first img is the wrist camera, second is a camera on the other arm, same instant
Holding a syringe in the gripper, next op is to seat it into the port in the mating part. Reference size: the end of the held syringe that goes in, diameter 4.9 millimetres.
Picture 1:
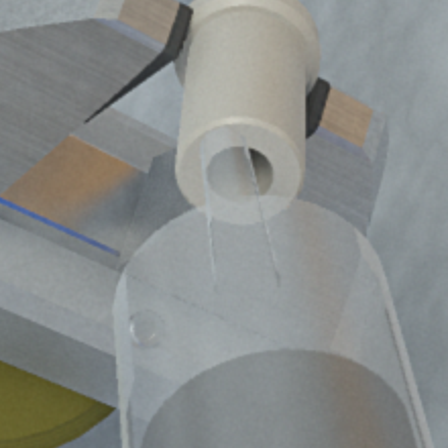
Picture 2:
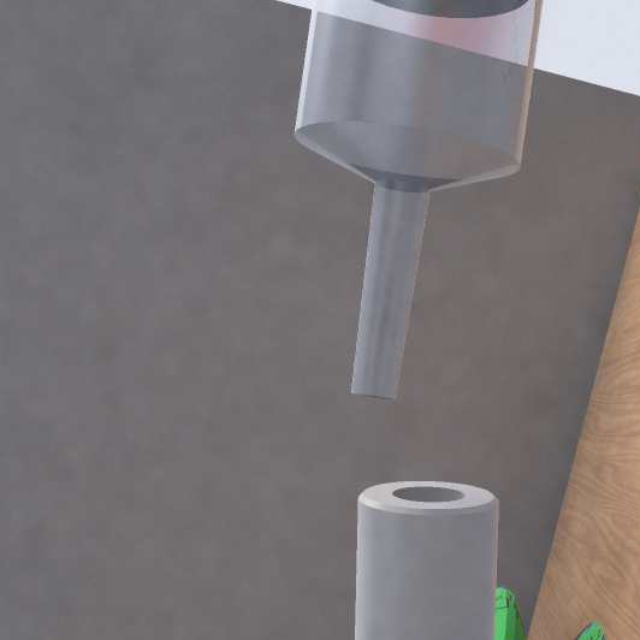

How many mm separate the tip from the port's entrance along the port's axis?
7.3 mm
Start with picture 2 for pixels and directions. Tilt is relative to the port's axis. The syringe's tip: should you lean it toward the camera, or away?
away
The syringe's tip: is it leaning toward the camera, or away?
toward
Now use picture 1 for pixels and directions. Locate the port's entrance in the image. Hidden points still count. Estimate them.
[240, 174]
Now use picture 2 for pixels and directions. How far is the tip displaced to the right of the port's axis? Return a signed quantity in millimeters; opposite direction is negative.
-4.9
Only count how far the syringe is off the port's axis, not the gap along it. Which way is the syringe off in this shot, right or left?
It's off to the left.
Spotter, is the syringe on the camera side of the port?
No
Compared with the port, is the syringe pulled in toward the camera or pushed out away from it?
Pushed out
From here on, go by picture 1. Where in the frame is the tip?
[223, 147]
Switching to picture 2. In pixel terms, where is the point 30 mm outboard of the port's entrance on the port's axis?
[438, 127]
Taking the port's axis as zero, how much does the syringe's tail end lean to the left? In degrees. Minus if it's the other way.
-6.5
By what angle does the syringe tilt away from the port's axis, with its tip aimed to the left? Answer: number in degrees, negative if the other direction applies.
6.5
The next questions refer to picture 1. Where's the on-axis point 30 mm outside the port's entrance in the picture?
[227, 397]
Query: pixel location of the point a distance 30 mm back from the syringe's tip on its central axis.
[264, 382]
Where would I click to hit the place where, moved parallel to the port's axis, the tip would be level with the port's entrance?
[227, 101]
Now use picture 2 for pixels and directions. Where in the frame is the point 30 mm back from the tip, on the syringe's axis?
[420, 61]
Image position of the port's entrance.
[428, 494]
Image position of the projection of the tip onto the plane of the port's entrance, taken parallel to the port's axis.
[371, 478]
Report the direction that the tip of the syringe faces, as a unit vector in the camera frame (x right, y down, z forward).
[-0.14, 0.99, -0.01]
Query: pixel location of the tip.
[373, 396]
